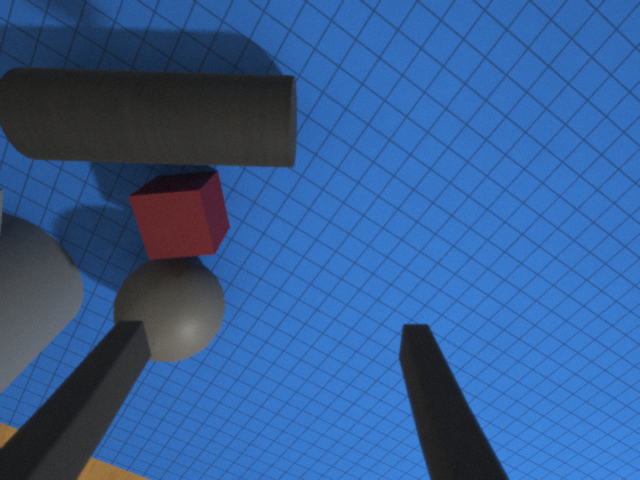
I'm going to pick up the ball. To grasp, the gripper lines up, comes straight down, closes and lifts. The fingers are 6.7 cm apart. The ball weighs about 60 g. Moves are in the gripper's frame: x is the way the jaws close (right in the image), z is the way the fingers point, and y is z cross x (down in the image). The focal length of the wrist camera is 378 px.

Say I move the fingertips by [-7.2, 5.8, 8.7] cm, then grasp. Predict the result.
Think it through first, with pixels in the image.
Open fingertips: [103, 313] and [227, 314]
Their height above the table: 3.5 cm
Way in: clear.
The fingers overlap it by 2.2 cm from their tips.
Width at the pads: 5.4 cm
Once gripped, the pads press on it about 10° from head-on.
Weight: about 60 g
Center of mass: [172, 307], 0.1 cm horizontally from the middle of where it's gripped
The pads can hold that.
Answer: It's held firmly, and lifts cleanly.

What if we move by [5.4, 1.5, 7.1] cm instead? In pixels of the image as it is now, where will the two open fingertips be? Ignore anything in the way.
[341, 260] and [490, 262]

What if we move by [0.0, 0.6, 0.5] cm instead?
[159, 344] and [395, 347]
